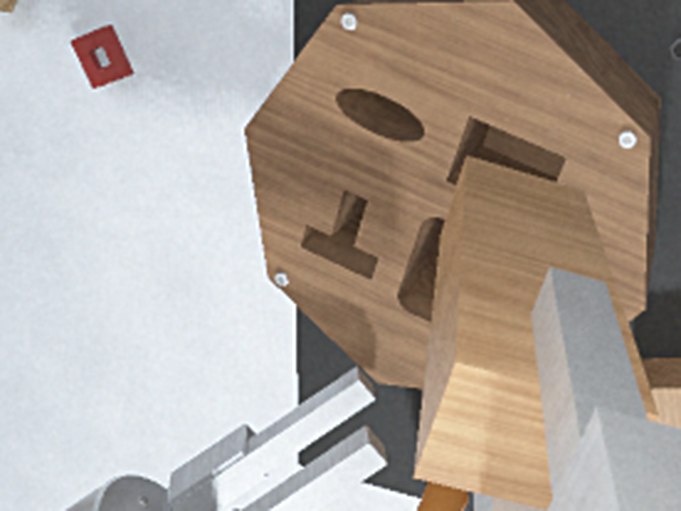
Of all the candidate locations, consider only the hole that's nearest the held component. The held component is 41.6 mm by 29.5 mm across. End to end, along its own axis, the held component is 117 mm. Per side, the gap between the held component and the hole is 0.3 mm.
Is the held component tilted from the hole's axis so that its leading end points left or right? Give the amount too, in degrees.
16° left
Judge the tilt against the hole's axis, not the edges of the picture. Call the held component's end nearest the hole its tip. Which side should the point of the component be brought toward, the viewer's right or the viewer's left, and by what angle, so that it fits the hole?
The viewer's right, 16°
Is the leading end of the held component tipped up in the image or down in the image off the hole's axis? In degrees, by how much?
3° up
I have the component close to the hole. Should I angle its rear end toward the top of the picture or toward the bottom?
Top
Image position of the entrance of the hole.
[504, 170]
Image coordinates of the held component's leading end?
[511, 212]
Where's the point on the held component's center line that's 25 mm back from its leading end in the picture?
[514, 244]
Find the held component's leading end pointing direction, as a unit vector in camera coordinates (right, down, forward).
[0.00, -0.41, 0.91]
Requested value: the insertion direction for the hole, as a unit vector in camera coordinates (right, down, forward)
[0.27, -0.35, 0.90]
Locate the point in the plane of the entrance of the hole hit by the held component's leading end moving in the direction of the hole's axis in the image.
[540, 171]
